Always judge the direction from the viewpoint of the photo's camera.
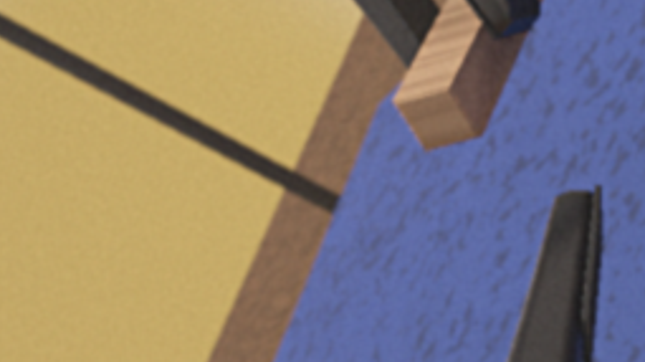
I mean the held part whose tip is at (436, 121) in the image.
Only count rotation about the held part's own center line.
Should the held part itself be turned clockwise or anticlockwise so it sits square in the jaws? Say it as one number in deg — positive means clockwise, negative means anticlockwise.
-31
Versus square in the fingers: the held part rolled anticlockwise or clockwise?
Clockwise
